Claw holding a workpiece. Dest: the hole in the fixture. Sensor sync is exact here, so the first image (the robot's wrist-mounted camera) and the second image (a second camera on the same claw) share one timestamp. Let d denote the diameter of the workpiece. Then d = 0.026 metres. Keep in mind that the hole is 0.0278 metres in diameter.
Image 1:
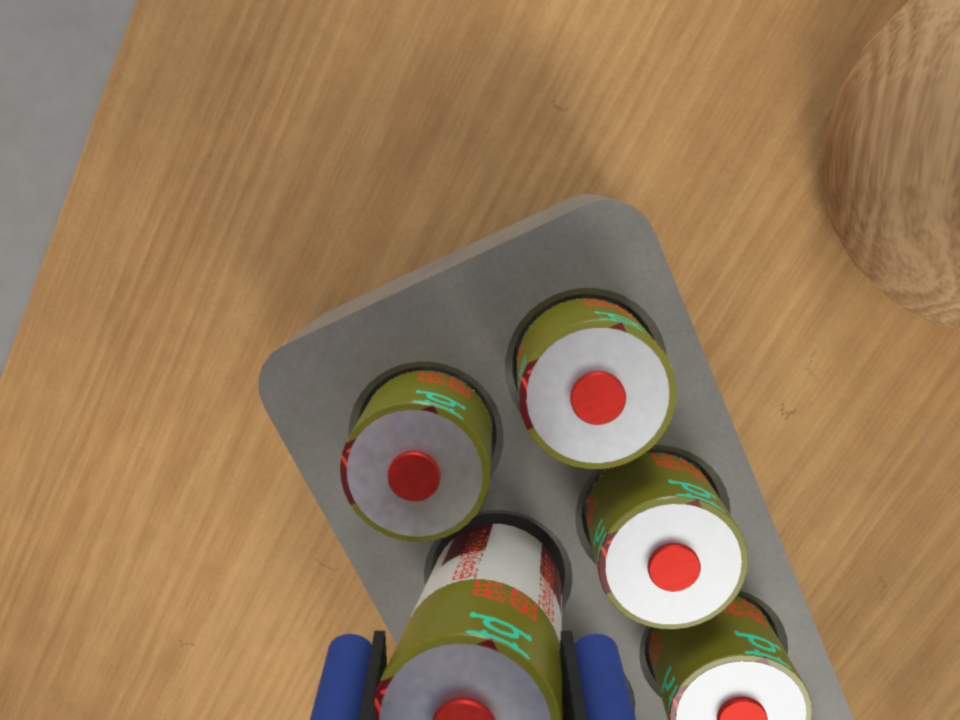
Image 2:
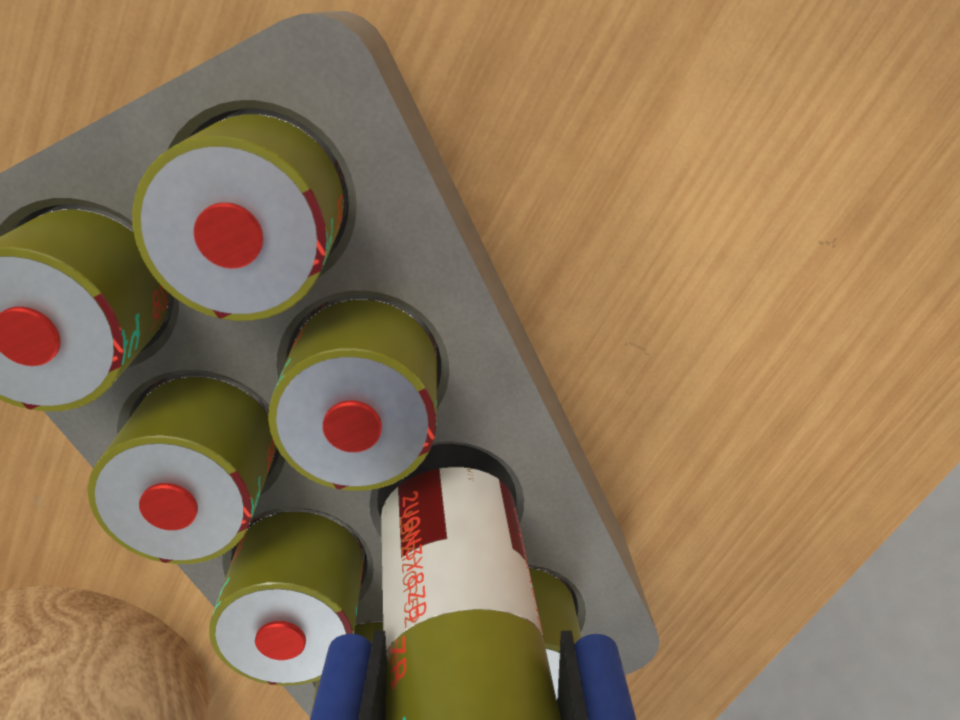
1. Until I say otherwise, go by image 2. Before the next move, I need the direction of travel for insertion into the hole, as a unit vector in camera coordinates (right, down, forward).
[-0.04, -0.44, 0.90]
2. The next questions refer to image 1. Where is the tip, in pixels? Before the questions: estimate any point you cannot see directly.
[496, 586]
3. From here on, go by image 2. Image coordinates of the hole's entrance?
[447, 506]
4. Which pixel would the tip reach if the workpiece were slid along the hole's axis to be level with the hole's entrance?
[448, 505]
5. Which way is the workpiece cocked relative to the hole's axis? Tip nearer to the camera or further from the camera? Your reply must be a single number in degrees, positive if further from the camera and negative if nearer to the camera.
-10.6
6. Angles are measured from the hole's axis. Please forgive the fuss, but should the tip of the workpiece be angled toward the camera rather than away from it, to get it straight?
No
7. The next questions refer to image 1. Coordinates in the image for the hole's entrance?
[497, 578]
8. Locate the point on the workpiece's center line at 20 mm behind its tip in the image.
[486, 629]
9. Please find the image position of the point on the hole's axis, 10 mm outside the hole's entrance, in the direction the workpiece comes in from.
[497, 606]
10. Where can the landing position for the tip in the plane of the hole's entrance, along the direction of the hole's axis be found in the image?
[496, 579]
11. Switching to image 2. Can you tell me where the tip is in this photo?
[448, 513]
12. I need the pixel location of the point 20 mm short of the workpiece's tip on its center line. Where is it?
[459, 602]
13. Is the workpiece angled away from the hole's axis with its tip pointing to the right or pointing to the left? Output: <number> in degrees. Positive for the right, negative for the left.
-4.3
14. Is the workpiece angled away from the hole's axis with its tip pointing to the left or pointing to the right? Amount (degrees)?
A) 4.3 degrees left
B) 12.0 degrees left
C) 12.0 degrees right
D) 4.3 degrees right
A
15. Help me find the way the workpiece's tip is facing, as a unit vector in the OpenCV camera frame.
[-0.12, -0.59, 0.80]
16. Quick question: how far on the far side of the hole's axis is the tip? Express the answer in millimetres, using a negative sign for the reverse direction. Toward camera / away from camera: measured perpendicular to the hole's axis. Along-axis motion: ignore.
0
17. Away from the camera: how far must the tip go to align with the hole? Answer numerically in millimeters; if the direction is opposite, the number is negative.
0
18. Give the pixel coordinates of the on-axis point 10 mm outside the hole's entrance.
[447, 540]
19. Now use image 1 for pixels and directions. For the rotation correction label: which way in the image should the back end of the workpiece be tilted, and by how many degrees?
Right, 4.4°
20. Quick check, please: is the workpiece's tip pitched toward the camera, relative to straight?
No
